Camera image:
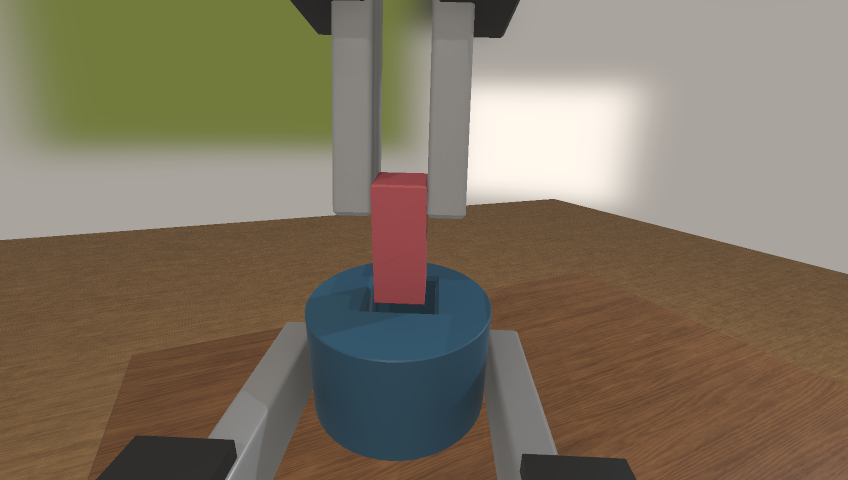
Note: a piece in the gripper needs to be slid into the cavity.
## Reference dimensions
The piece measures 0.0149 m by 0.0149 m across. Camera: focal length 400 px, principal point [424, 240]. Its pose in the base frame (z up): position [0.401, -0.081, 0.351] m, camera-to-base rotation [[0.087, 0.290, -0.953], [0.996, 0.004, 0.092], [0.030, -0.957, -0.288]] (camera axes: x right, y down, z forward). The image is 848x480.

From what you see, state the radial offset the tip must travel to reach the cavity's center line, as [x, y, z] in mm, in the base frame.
[-2.2, 0.3, 0.2]
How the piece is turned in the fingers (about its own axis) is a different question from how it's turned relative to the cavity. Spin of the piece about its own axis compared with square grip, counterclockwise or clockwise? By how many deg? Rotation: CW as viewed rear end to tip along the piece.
0°
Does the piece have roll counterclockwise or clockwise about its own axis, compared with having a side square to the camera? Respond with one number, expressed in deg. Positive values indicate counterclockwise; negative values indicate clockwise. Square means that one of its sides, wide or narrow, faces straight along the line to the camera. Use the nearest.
-5
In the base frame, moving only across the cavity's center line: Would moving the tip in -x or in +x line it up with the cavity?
-x
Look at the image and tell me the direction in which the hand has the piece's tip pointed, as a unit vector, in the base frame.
[-0.11, 0.02, -0.99]
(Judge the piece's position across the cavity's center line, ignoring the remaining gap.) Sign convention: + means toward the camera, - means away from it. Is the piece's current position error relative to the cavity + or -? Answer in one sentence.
The error is +.
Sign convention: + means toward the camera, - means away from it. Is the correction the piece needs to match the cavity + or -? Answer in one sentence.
The correction is -.
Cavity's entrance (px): [402, 292]
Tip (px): [401, 292]
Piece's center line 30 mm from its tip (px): [401, 200]
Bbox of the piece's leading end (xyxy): [376, 280, 424, 304]
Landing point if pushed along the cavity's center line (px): [401, 295]
